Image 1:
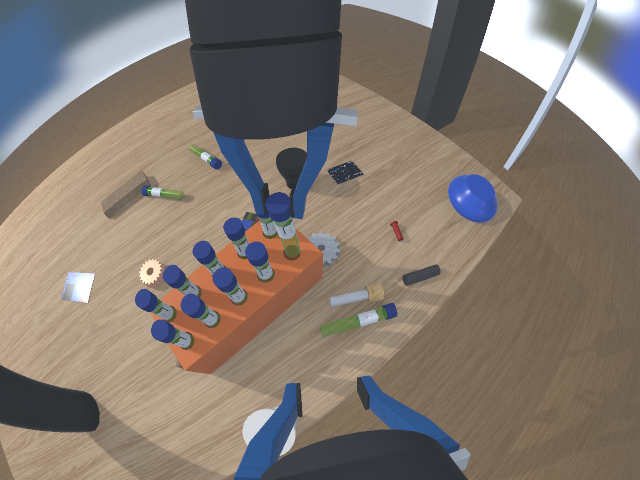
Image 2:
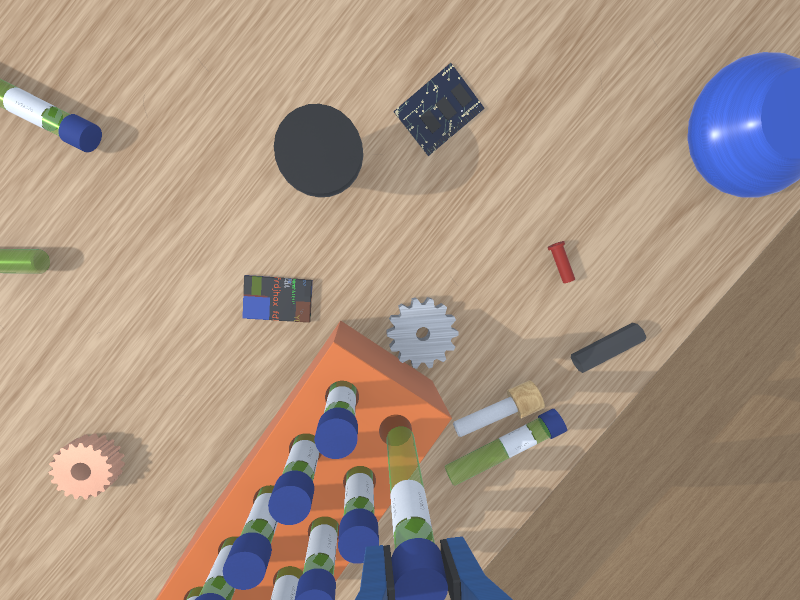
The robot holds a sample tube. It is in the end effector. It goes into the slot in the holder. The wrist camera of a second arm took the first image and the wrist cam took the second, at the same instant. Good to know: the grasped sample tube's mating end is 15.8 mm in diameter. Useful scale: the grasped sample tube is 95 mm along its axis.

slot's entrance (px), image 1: (292, 252)
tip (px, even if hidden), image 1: (293, 250)
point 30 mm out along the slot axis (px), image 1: (289, 238)
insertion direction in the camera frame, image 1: [-0.01, 0.50, 0.87]
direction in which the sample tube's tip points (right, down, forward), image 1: [0.03, 0.41, 0.91]
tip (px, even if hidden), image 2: (400, 438)
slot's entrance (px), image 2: (395, 430)
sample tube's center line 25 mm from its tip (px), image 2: (403, 465)
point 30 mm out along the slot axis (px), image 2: (400, 455)
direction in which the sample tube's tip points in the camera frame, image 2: [-0.07, -0.23, 0.97]
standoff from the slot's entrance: 0.0073 m
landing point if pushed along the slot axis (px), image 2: (399, 432)
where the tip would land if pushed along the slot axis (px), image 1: (293, 253)
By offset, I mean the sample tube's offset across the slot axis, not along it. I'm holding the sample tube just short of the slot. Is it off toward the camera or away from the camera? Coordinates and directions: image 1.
It's off toward the camera.
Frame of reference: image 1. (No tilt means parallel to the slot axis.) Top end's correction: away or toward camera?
away
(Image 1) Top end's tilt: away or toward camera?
toward
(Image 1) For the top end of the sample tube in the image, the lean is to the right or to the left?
left
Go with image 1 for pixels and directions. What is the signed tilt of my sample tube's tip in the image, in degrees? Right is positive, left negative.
3°
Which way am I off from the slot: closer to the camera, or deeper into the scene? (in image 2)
Deeper into the scene.
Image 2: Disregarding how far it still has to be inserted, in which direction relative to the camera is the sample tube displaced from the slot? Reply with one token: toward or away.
away
